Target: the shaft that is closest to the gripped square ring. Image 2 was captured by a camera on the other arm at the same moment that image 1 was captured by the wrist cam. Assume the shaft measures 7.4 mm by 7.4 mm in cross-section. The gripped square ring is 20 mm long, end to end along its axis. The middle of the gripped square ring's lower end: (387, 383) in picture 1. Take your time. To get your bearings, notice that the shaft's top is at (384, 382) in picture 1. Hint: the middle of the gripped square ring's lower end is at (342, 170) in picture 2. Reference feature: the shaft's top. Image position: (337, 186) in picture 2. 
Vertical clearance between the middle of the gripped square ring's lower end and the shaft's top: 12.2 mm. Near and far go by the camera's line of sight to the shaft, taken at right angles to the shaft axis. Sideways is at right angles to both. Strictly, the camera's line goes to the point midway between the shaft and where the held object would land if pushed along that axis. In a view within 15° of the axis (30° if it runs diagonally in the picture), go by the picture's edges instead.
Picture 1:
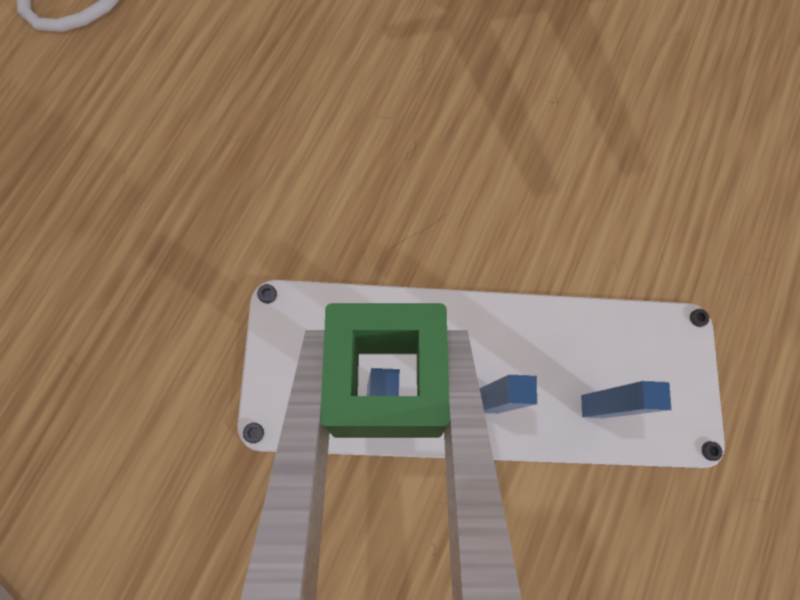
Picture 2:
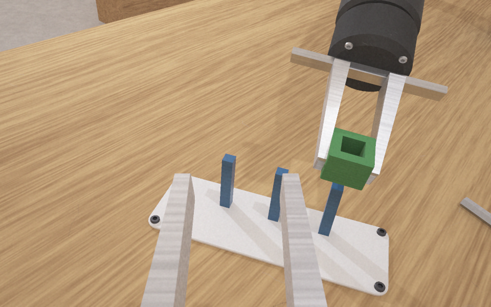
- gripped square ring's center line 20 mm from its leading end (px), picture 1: (385, 362)
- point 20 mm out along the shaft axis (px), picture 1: (389, 373)
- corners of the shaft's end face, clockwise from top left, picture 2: (332, 180), (344, 183), (343, 191), (331, 188)
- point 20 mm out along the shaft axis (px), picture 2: (345, 161)
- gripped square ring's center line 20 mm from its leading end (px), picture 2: (353, 146)
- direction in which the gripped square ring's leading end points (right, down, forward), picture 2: [-0.13, 0.70, 0.71]
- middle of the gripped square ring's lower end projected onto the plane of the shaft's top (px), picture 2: (338, 184)
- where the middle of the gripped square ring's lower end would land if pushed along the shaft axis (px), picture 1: (384, 388)
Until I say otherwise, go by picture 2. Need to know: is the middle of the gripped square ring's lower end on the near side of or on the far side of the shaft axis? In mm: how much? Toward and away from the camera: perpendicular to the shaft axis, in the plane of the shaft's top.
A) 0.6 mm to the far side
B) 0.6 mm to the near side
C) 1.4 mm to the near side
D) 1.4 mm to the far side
D
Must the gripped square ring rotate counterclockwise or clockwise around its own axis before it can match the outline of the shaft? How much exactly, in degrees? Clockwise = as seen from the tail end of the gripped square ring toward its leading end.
clockwise, 2°
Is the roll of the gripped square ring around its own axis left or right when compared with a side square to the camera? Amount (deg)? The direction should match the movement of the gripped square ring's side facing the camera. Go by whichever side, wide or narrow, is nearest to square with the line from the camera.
right, 11°
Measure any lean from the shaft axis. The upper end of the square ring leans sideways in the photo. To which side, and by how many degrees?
Right, 5°
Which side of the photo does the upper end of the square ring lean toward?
The right.
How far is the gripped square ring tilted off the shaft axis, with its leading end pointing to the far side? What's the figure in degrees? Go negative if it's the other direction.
+5
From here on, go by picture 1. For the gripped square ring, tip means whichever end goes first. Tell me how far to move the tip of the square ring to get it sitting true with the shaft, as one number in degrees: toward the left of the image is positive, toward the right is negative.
4°
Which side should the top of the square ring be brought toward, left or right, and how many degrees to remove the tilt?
Right, 4°
